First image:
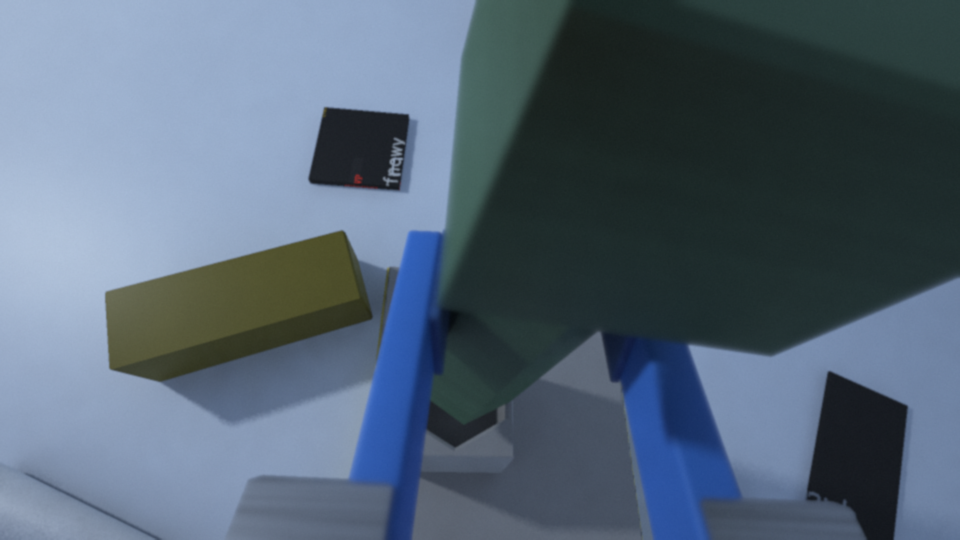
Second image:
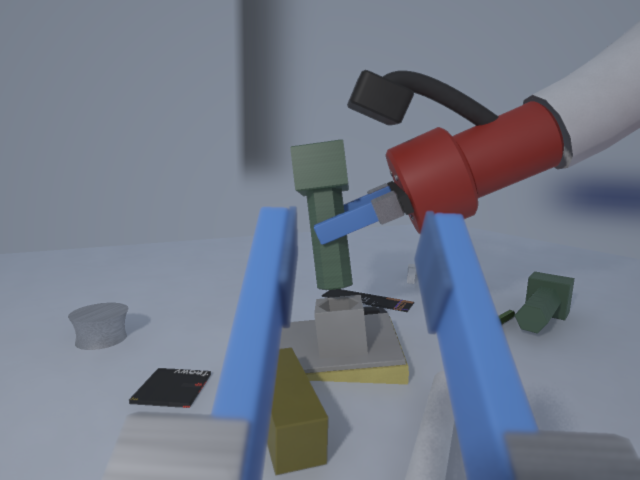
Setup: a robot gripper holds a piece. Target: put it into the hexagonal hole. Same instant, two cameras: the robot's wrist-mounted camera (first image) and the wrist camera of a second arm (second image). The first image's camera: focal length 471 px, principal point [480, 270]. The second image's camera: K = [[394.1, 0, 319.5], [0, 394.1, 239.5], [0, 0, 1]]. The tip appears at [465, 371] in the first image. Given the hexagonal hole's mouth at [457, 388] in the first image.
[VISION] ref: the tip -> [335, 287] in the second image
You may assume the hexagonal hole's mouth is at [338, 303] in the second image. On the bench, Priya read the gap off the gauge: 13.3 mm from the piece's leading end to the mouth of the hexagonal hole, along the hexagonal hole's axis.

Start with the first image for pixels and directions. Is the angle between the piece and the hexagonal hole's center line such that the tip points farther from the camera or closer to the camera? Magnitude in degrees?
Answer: 2 degrees closer
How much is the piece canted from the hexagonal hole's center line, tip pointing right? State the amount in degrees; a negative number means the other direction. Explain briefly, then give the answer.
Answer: Tip at [465, 371]
50 mm back along its center line: [525, 292]
If it were straight, that would be at [475, 291]
The difference has a component of 49.7 px right
At about 5.28 px/mm, that's 49.7 / 5.28 = 9.4 mm
Its rear end leans asin(9.4 / 50) = 11° that way, so its tip points left
So: -11
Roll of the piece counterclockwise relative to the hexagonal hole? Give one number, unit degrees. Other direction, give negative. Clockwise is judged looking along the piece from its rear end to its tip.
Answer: -2
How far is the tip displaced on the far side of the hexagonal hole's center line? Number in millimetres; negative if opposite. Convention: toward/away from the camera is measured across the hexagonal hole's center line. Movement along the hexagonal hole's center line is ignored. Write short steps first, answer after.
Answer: The first image: tip at [465, 371], hexagonal hole at [457, 388]
The second image: tip at [335, 287], hexagonal hole at [338, 303]
Let g be the gap along the axis, d the offset away from the first image's camera, and s the offset to the right in the first image
s ≈ 2.0 mm
In the first image it looks 4.9 mm out along the axis: 0.26 g + 0.97 d - 0.03 s = 4.9
In the second image it looks 13.2 mm out along the axis: 0.94 g + 0.03 d + 0.34 s = 13.2
Solving: g = 13.3 mm, d = 1.6 mm
So: 1.6
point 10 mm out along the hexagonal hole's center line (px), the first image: [457, 379]
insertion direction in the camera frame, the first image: [-0.06, 0.49, 0.87]
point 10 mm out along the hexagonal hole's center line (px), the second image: [337, 292]
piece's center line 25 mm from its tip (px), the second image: [331, 257]
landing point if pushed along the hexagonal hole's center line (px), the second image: [336, 302]
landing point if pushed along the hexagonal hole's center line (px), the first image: [464, 384]
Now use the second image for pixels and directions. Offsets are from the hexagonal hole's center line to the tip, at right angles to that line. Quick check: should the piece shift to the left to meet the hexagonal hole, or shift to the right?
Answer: It should shift to the right.
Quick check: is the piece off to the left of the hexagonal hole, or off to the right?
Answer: It's off to the left.
